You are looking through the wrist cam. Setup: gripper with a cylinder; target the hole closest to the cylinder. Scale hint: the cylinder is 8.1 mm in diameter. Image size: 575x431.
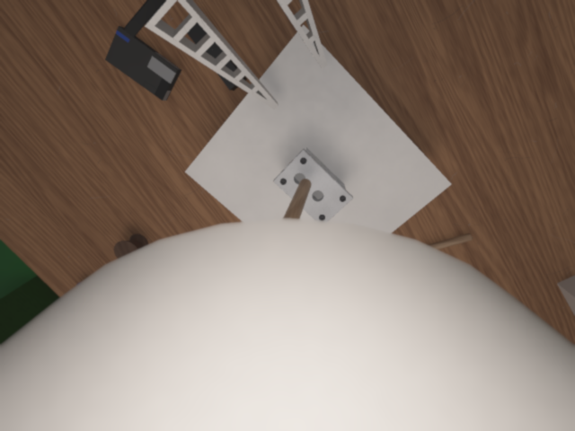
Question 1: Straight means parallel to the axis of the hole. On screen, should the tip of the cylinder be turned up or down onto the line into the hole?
down

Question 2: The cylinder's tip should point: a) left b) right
a

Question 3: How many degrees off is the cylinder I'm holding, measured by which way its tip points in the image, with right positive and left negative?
5°

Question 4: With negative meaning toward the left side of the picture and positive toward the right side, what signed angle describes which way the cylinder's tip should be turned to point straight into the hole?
-5°

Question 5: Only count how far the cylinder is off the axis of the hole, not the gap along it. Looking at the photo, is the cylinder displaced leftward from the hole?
No
